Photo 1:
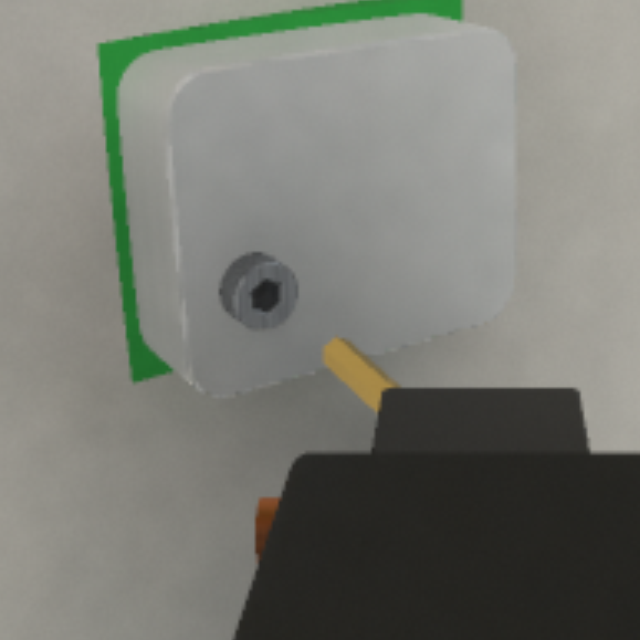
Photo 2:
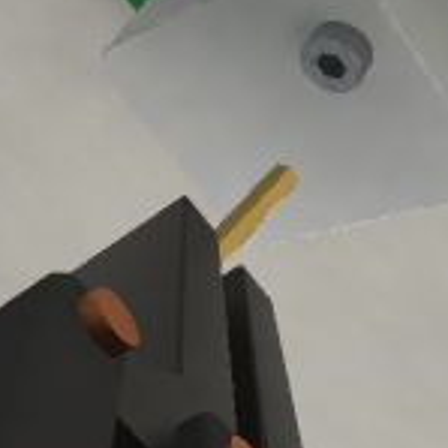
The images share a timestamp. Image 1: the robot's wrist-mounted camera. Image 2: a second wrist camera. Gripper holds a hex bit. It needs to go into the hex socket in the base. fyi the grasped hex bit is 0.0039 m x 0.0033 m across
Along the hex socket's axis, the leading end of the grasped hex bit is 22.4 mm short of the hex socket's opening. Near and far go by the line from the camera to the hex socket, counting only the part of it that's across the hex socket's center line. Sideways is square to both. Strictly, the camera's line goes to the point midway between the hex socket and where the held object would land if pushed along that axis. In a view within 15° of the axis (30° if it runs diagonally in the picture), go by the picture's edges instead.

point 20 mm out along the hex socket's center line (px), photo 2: [270, 159]

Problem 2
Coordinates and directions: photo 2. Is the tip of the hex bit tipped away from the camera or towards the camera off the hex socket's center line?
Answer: away
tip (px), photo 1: [334, 350]
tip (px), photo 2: [285, 175]
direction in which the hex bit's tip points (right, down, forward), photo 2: [0.56, -0.55, 0.62]
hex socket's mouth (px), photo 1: [268, 297]

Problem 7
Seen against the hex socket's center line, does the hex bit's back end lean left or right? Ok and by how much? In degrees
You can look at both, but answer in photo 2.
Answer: left, 7.7 deg
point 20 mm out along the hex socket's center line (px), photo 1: [346, 348]
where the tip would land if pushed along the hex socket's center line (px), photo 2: [351, 69]

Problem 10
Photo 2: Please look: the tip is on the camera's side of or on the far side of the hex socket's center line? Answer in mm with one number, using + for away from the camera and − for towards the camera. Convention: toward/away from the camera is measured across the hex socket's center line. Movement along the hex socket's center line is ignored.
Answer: -2
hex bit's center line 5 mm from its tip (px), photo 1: [357, 371]
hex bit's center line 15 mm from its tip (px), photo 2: [222, 243]
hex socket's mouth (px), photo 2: [329, 67]
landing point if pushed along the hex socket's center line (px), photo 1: [246, 292]
